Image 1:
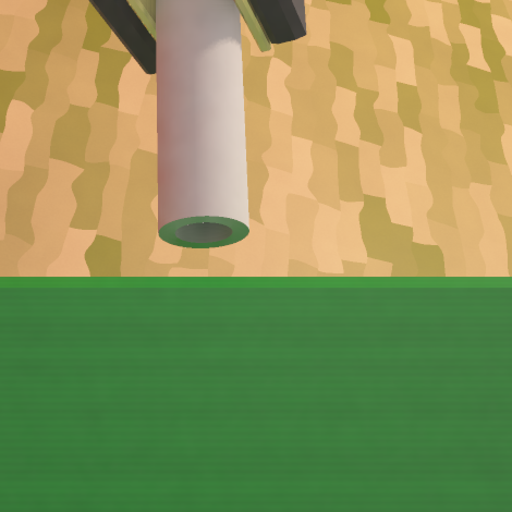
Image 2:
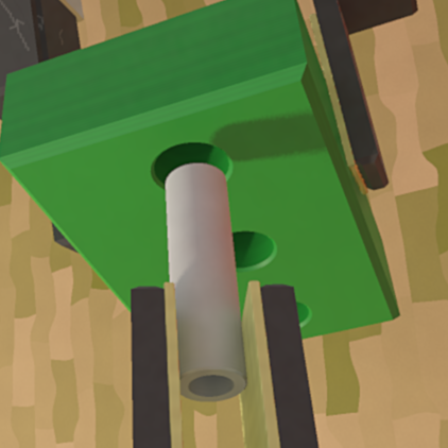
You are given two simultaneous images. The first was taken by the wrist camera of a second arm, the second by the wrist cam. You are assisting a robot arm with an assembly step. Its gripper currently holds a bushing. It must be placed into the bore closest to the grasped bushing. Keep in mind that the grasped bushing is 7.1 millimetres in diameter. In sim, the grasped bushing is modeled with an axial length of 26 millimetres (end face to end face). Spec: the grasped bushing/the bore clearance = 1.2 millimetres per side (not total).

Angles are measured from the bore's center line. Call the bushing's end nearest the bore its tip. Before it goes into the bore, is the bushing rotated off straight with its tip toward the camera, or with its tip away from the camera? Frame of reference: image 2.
It's rotated with its tip away from the camera.

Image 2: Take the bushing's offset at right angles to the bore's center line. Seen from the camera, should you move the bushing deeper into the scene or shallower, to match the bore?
Deeper

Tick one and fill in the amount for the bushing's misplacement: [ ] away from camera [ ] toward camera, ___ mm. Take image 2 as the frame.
Toward camera, 4.1 mm
